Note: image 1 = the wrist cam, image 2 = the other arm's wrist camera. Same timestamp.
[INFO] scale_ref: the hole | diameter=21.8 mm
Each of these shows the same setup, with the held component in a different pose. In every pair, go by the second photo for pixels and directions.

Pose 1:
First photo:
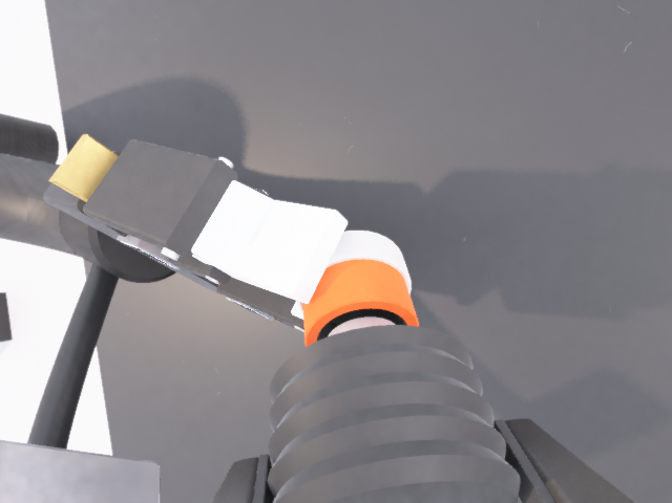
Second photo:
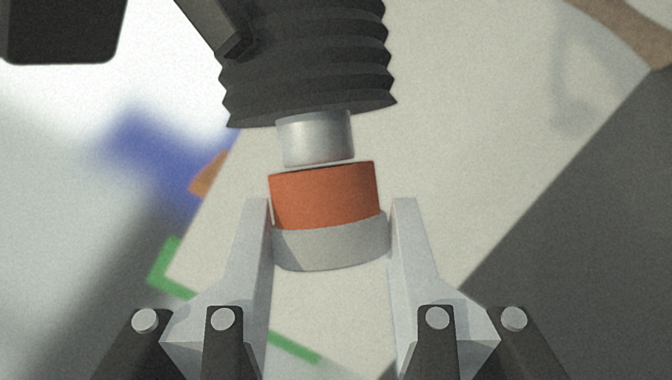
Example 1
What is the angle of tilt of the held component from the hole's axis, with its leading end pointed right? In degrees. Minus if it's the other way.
0
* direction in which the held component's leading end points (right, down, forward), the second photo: [0.14, 0.99, 0.09]
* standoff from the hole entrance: 1 mm

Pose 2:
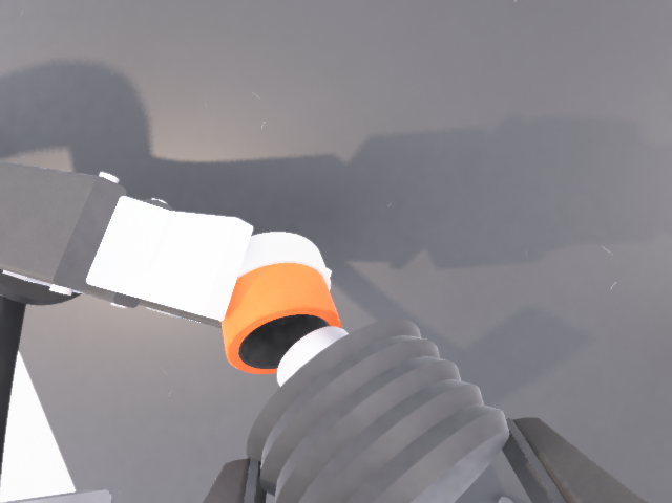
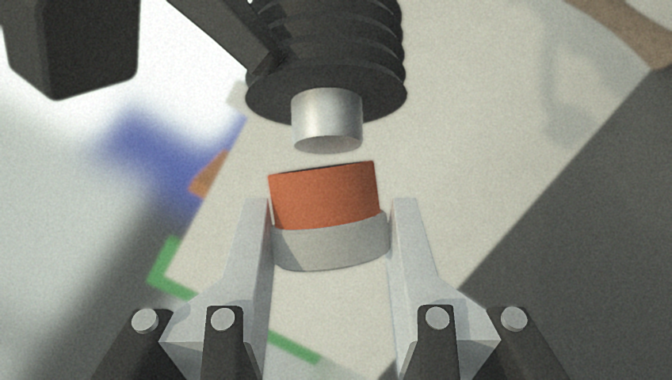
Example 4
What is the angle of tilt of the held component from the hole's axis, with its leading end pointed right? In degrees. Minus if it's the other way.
-6
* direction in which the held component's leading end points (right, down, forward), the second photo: [0.03, 0.98, -0.18]
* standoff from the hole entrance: 5 mm

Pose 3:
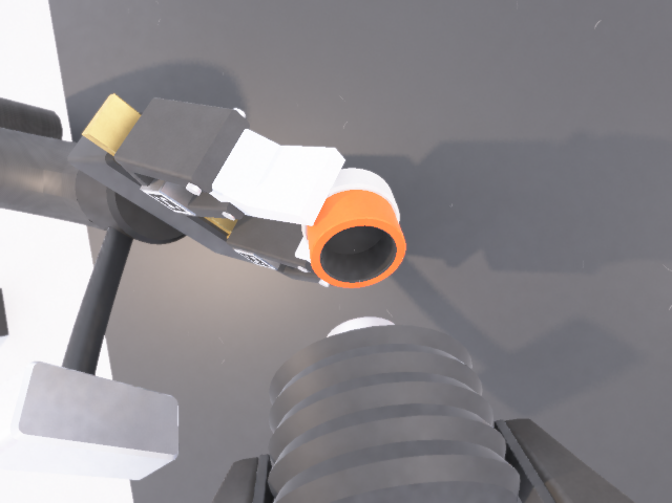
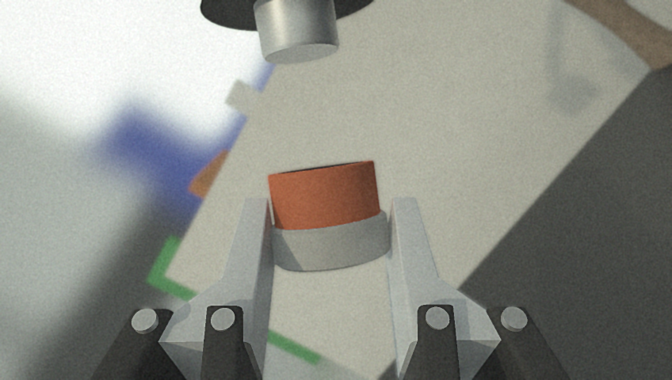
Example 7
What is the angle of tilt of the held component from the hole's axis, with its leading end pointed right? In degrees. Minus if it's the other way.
+1
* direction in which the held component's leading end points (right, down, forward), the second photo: [0.15, 0.98, 0.10]
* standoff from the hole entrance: 28 mm
